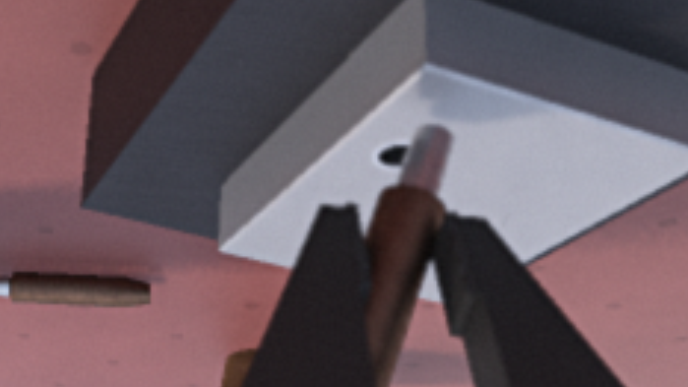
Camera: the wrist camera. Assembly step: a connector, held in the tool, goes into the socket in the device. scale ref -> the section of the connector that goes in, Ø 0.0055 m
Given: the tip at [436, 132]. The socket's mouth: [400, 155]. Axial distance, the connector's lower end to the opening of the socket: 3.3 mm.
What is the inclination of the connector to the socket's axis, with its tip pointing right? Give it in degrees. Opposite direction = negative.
17
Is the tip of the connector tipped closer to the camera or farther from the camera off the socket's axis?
Farther
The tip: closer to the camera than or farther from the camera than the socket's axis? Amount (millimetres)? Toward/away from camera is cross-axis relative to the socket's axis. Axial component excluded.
Closer, 11 mm
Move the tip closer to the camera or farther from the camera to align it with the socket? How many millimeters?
Farther, 11 mm
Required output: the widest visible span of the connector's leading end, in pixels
31 px
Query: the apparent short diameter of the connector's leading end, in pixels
18 px
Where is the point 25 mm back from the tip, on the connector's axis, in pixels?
[379, 300]
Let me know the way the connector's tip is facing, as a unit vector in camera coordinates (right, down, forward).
[0.37, -0.87, 0.33]
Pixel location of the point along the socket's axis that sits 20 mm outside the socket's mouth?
[403, 287]
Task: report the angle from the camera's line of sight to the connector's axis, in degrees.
55°
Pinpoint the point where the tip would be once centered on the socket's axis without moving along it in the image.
[401, 176]
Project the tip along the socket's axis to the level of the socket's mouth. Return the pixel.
[435, 110]
